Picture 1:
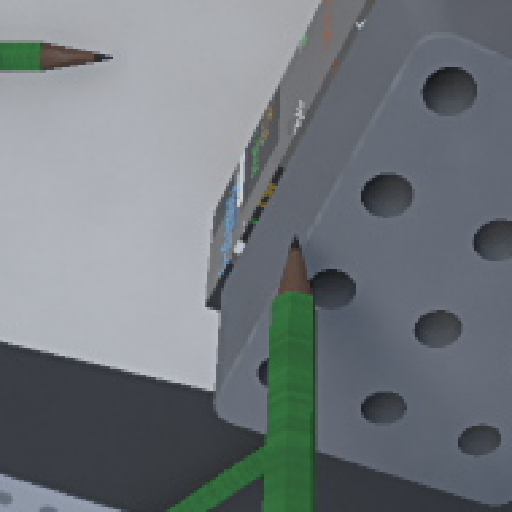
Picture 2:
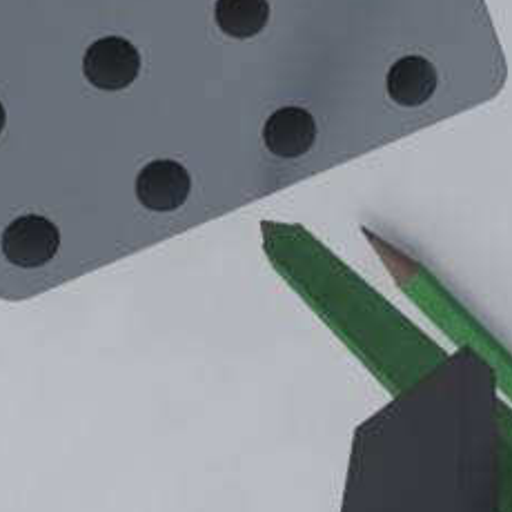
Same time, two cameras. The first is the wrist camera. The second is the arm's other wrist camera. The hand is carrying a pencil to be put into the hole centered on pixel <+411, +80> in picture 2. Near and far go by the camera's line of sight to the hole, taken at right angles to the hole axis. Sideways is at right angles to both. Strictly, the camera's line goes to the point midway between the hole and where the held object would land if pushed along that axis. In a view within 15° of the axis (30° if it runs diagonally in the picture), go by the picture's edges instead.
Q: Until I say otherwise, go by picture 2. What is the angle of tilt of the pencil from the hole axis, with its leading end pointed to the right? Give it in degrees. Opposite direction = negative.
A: -9
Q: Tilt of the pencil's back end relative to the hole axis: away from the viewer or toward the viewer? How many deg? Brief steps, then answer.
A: If it were straight, the pencil would be seen about 20° from end-on
It's seen about 19° from end-on
Its back end leans 20 - 19 = 1° toward the viewer, so its leading end points away from the viewer
=> toward, 1°
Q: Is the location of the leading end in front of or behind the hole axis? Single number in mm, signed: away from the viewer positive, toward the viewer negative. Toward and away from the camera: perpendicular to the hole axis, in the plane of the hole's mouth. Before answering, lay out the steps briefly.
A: Picture 2: leading end at (262, 221), hole at (411, 80)
Picture 1: leading end at (295, 237), hole at (280, 373)
Let g be the gap along the axis, d the offset away from picture 2's camera, and s the offset to the right in picture 2
s ≈ -39.4 mm
In picture 2 it looks -0.2 mm out along the axis: 0.31 g + 0.92 d + 0.22 s = -0.2
In picture 1 it looks -27.7 mm out along the axis: 0.66 g - 0.2 d + 0.72 s = -27.7
Solving: g = 3.4 mm, d = 8.0 mm
=> +8.0
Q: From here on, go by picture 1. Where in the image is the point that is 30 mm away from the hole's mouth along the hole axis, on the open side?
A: (280, 469)
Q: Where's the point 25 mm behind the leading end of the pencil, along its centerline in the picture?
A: (293, 329)
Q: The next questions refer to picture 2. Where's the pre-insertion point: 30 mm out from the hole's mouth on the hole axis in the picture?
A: (447, 118)
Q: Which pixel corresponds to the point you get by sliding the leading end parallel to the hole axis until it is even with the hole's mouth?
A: (260, 216)
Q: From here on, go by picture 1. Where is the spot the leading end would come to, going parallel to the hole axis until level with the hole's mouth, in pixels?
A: (295, 227)
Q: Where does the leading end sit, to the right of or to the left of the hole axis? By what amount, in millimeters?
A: right, 3.0 mm
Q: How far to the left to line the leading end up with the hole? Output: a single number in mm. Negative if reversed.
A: +3.0
